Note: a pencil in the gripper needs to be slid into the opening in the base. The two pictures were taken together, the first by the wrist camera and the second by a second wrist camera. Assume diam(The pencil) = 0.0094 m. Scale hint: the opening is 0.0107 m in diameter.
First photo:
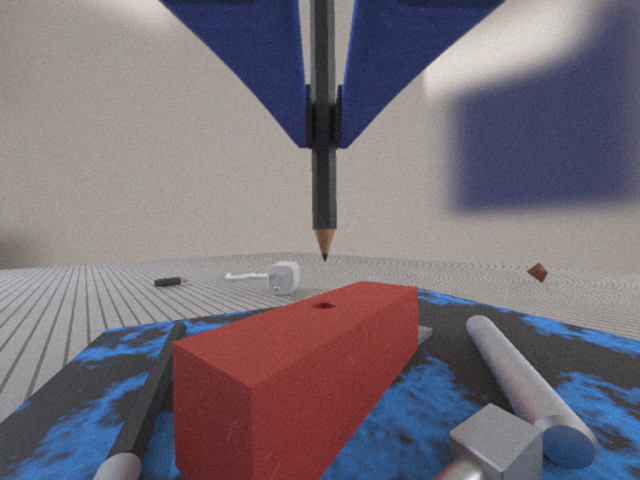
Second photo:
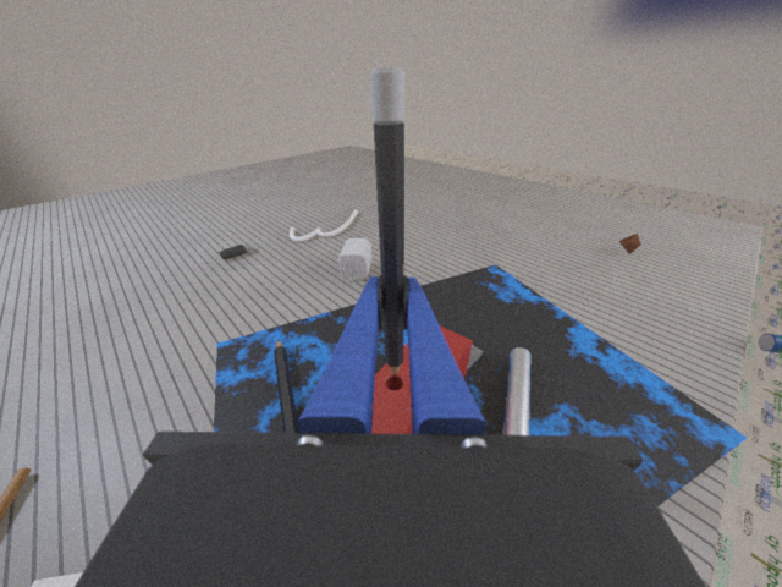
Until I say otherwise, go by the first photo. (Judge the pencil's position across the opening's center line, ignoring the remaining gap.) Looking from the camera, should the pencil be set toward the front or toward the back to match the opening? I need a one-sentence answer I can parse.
It should be set toward the back.

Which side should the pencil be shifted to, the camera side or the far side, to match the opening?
The far side, 10.9 mm.

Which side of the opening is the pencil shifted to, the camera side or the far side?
The camera side, 10.9 mm.

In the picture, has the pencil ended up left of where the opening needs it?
No

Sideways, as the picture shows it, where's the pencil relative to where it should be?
Too far right

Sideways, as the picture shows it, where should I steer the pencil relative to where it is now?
Further left
